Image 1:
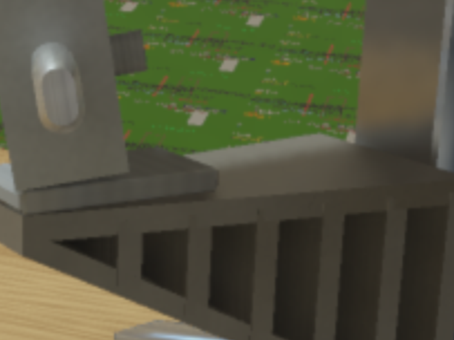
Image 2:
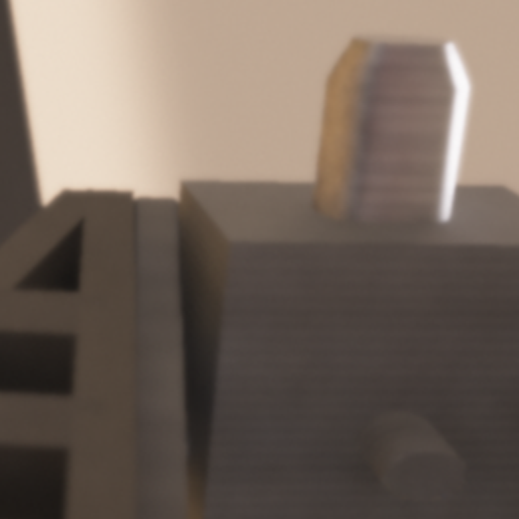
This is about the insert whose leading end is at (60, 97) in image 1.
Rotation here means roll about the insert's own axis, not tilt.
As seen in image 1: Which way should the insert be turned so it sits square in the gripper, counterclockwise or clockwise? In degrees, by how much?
clockwise, 10°
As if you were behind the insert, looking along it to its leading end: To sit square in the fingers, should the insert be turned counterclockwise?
yes
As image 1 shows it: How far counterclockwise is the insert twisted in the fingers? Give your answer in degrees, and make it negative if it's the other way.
10
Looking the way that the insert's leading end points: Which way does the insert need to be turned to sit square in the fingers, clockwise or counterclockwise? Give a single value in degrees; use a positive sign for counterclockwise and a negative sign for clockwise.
10
